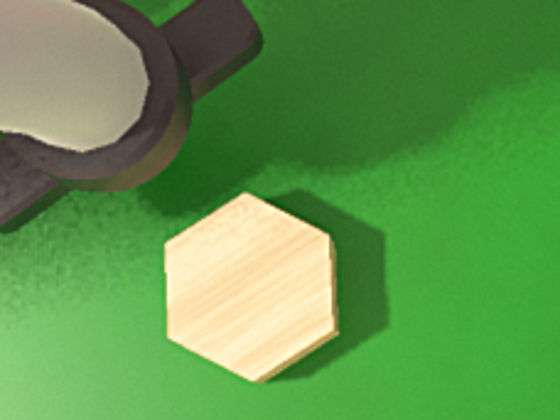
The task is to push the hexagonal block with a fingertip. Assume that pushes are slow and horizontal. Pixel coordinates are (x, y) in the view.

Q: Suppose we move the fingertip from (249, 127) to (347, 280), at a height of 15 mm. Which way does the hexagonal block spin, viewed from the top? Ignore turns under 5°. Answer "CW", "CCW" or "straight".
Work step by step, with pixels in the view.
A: In the view, it goes mostly down.
The center of mass is at (253, 289).
The push's line passes right of the center of mass.
Pushing down, right of the center of mass, turns it clockwise.
Answer: CW
